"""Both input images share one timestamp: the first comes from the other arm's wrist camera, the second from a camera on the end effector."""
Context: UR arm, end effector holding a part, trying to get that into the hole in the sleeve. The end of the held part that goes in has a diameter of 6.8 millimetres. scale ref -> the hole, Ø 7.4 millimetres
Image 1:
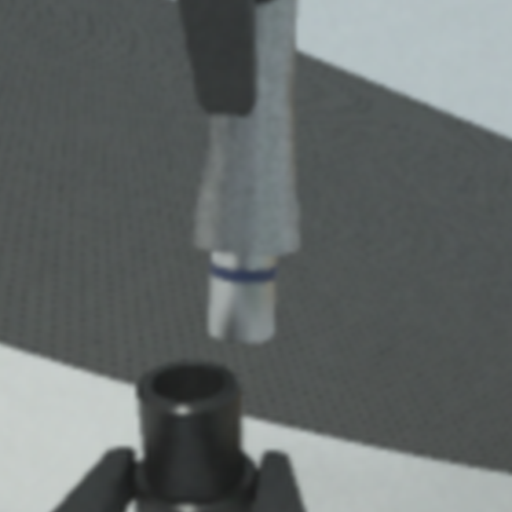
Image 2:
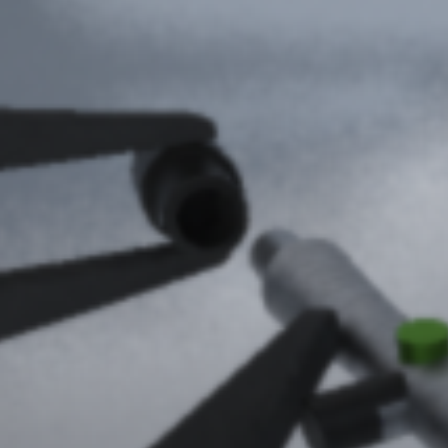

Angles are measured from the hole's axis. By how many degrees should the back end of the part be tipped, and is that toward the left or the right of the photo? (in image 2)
9°, toward the left.
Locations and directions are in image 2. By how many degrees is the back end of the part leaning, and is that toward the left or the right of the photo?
9°, toward the right.
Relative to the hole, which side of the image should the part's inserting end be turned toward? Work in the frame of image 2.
Right
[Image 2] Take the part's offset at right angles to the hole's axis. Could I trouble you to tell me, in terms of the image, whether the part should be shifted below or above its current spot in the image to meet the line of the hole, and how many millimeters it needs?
Above, 4 mm
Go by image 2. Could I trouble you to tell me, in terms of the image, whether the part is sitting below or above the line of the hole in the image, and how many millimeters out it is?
Below, 4 mm
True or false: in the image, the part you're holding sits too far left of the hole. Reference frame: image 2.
False
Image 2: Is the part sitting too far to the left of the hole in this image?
No
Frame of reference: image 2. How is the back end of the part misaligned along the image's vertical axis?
Tilted down
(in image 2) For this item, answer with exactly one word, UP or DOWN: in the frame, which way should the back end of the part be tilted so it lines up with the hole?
UP
